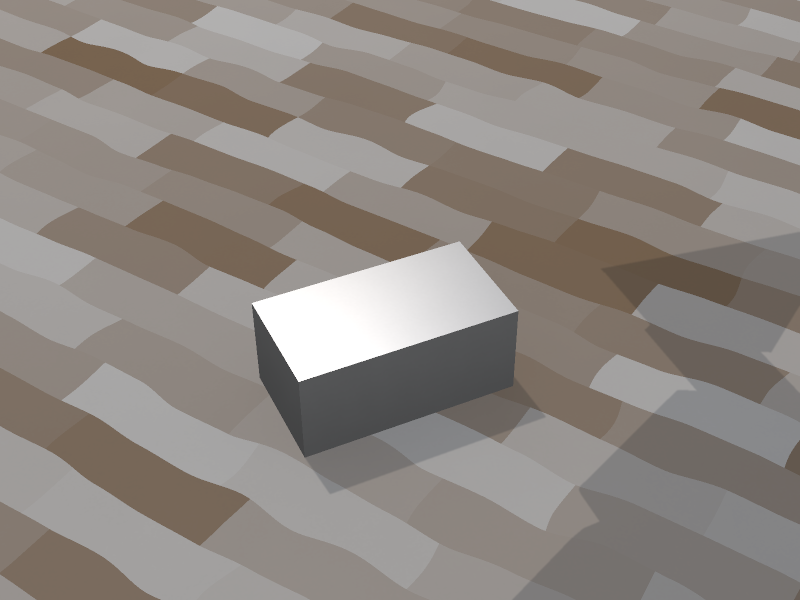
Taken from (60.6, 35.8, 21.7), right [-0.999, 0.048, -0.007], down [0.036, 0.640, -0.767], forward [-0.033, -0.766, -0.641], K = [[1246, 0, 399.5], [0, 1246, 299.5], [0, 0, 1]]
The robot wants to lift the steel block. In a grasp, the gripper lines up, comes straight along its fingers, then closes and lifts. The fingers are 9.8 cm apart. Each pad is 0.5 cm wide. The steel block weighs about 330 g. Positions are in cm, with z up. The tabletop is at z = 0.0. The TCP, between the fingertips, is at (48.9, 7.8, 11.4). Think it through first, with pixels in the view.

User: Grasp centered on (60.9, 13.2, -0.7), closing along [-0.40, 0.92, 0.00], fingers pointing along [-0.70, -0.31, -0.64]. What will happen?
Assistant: Open fingertips: (279, 297) and (442, 544)
Their height above the table: -0.7 cm
Way in: a finger hits the table at (403, 557).
Answer: A finger hits the table on the way in.
